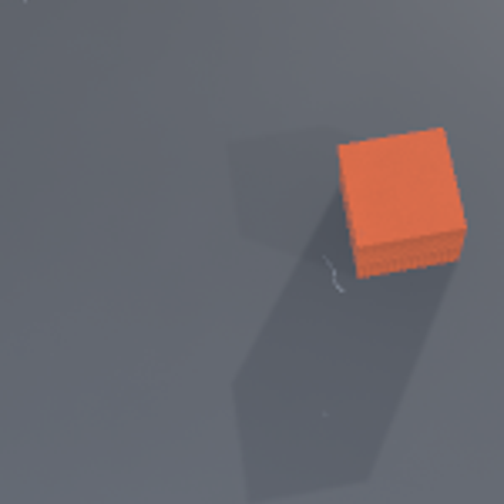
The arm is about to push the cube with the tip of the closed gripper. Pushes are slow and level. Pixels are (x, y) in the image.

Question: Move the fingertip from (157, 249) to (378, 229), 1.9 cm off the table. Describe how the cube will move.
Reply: It slides, and turns counterclockwise by about 20° (seen from above).
